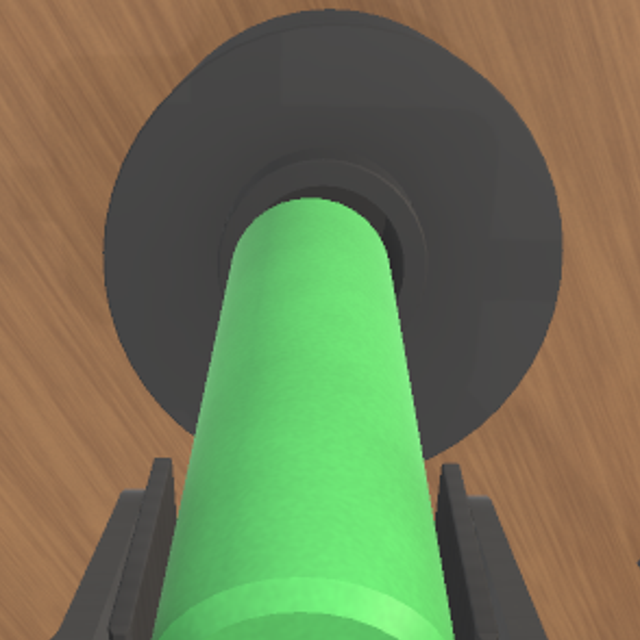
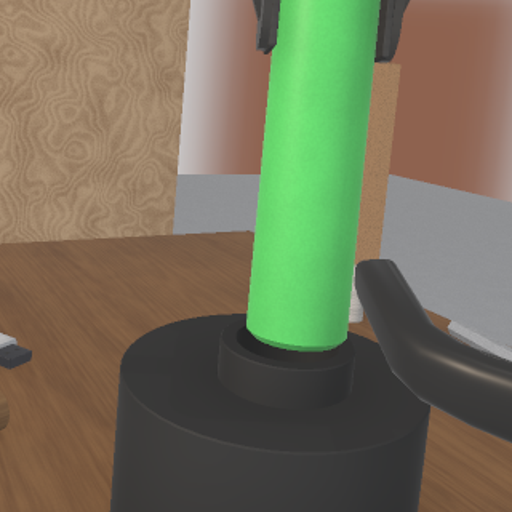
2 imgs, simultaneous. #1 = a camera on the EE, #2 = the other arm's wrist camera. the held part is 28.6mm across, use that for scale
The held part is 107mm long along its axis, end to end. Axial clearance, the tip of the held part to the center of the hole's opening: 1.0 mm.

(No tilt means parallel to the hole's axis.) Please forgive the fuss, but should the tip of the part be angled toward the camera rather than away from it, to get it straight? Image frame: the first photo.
No
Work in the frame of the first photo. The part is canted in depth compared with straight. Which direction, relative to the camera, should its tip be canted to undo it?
Away from the camera
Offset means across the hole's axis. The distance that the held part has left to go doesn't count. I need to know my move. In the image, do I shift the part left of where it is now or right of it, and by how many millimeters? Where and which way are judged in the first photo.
Right of it, 2.2 mm
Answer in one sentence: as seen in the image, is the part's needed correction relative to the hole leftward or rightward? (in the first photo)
Its needed correction is rightward.
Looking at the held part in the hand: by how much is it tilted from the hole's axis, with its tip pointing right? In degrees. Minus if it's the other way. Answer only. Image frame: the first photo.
1
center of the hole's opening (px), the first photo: [322, 270]
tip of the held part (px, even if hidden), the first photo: [310, 275]
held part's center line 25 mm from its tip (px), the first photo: [309, 332]
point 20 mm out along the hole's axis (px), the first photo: [324, 306]
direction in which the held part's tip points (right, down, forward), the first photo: [0.01, -0.59, 0.81]
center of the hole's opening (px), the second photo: [287, 340]
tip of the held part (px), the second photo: [295, 336]
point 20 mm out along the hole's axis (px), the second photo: [294, 271]
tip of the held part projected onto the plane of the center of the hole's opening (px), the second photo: [295, 340]
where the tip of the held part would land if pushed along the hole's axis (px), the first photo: [310, 273]
